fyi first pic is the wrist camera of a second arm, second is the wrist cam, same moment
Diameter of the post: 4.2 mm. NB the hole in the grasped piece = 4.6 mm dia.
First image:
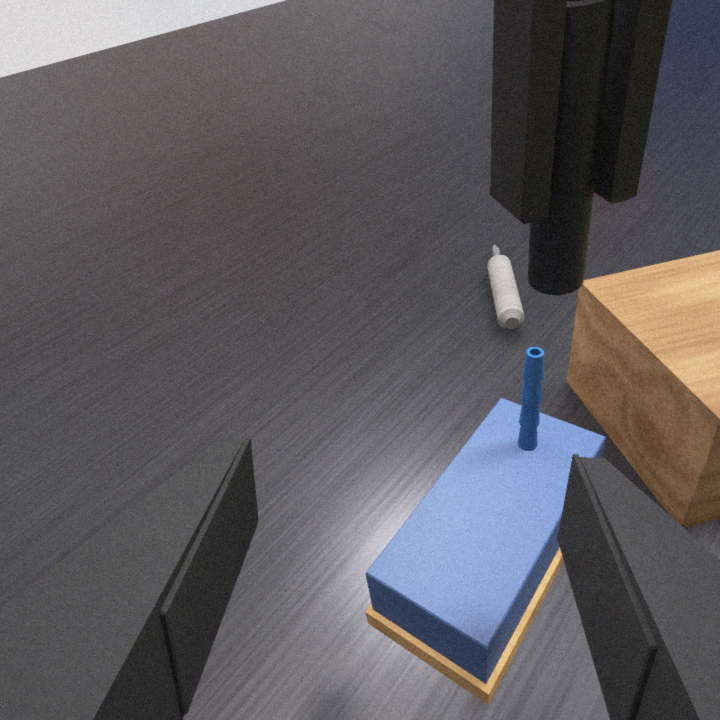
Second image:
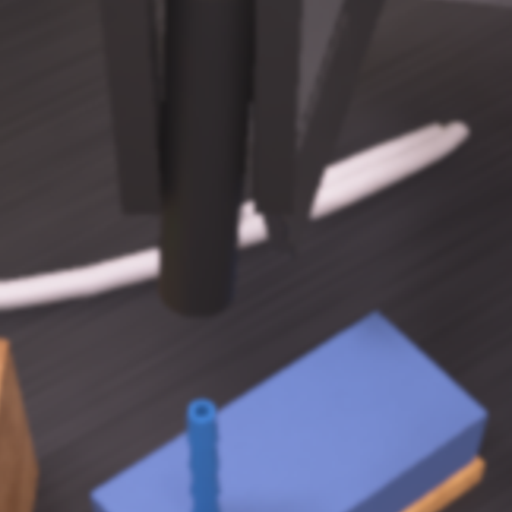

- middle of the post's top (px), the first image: (535, 352)
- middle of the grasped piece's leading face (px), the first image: (555, 279)
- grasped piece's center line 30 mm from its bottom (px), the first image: (568, 94)
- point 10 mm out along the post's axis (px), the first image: (538, 308)
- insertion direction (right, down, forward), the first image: [0.10, 0.78, 0.62]
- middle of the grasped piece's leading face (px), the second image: (196, 291)
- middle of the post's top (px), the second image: (201, 411)
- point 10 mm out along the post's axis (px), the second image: (199, 362)
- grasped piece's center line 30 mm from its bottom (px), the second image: (208, 75)
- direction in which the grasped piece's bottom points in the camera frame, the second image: [-0.07, 0.61, 0.79]
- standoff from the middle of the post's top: 18.1 mm
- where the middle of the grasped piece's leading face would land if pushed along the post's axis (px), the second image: (200, 385)
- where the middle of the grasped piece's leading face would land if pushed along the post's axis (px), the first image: (546, 364)
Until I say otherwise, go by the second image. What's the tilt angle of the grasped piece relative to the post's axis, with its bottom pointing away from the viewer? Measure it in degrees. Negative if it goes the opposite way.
-3
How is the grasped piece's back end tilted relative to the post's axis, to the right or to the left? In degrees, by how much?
right, 4 degrees
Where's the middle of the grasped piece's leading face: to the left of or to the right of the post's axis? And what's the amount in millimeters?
left, 0.1 mm
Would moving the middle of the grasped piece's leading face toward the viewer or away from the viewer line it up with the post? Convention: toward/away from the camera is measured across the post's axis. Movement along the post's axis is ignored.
toward
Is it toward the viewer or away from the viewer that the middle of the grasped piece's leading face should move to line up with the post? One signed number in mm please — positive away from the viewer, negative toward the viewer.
-4.0
